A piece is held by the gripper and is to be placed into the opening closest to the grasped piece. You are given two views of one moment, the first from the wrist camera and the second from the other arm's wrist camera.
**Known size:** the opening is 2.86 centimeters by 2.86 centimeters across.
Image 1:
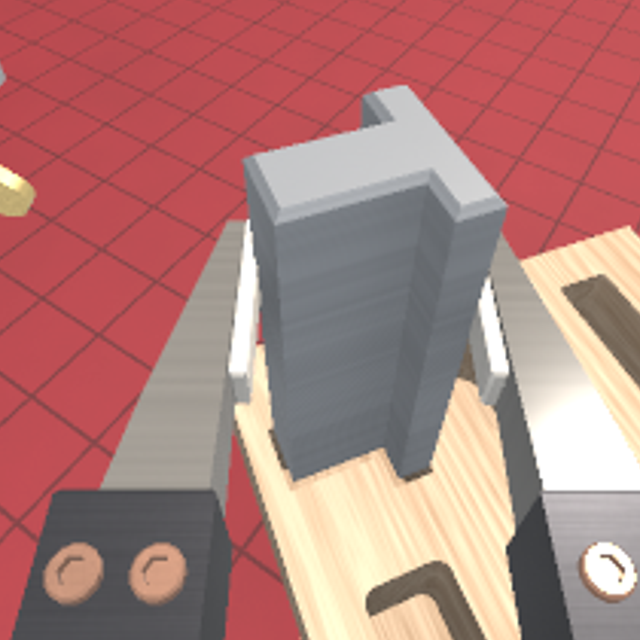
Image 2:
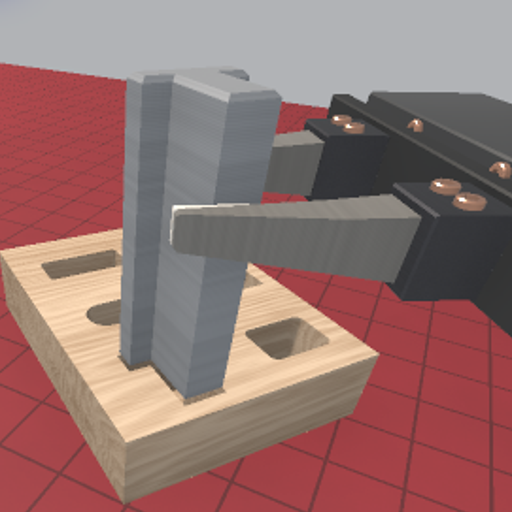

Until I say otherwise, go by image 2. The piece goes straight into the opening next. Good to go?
Yes. It's lined up and straight, so push it straight in.
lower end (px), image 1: (343, 434)
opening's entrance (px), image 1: (342, 435)
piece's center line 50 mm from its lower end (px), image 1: (352, 286)
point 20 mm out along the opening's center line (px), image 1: (344, 387)
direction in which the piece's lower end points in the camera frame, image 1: [-0.02, 0.67, 0.74]
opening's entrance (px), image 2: (180, 369)
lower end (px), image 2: (179, 368)
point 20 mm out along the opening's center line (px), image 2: (187, 314)
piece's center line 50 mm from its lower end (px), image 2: (199, 205)
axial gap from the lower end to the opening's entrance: 0.02 cm
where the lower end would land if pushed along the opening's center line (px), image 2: (179, 369)
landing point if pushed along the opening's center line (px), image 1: (343, 434)

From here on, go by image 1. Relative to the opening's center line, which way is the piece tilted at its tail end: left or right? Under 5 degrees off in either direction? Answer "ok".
ok
